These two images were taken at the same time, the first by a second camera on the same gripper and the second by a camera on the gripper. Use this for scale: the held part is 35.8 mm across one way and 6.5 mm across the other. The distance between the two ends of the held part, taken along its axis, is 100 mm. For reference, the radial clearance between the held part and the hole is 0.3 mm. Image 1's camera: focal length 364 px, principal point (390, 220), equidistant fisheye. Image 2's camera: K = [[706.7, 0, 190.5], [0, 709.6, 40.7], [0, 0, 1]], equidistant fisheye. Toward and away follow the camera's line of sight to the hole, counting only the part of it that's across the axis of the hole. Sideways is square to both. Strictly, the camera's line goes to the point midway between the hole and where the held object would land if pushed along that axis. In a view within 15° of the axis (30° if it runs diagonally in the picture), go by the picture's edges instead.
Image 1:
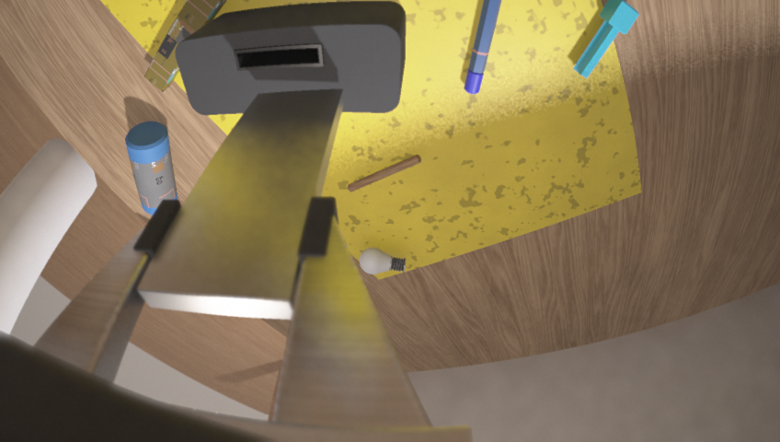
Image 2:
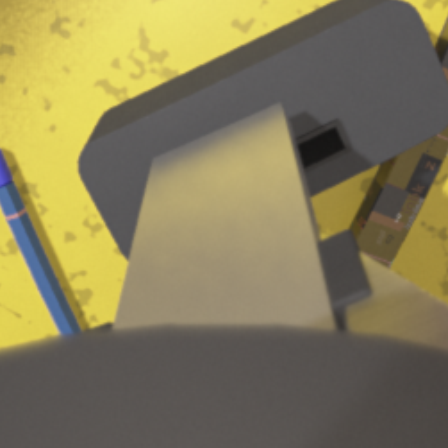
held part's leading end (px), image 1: (300, 97)
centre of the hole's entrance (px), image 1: (276, 57)
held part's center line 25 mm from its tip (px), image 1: (286, 125)
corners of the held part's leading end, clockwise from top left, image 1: (258, 93), (343, 88), (344, 103), (261, 107)
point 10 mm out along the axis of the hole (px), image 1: (268, 67)
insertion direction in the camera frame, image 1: [0.09, -0.73, 0.68]
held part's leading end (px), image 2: (221, 141)
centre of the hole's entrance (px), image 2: (280, 166)
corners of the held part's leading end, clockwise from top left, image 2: (153, 157), (280, 101), (291, 123), (164, 178)
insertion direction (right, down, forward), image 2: [0.00, -0.12, 0.99]
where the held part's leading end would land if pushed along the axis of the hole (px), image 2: (220, 133)
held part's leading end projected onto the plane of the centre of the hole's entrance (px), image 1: (305, 89)

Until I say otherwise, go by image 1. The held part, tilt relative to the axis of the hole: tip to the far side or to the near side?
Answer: far side

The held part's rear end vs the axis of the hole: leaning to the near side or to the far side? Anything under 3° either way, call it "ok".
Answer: near side

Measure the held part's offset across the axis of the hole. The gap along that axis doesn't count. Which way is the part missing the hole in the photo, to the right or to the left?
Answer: It's missing it to the right.

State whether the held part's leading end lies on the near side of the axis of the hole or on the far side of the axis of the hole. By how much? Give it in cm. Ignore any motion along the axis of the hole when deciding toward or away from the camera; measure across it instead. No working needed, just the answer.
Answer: 0.45 cm to the far side

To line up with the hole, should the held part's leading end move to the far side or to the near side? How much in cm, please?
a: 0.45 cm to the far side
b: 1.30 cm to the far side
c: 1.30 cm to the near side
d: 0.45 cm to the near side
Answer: d

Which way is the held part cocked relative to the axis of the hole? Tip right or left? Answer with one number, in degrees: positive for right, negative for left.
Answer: -1
